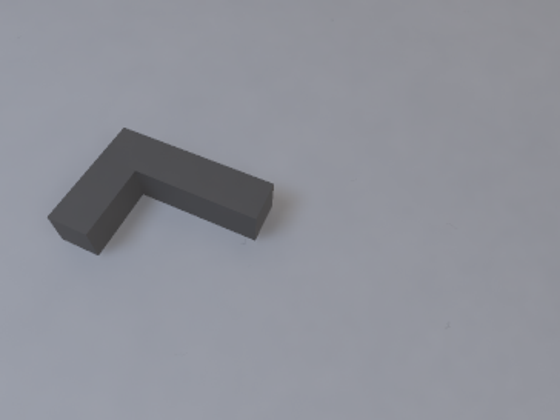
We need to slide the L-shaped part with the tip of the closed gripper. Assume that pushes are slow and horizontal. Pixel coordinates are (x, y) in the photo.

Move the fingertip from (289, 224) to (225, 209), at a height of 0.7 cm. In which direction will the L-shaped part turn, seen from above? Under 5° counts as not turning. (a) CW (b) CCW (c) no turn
c
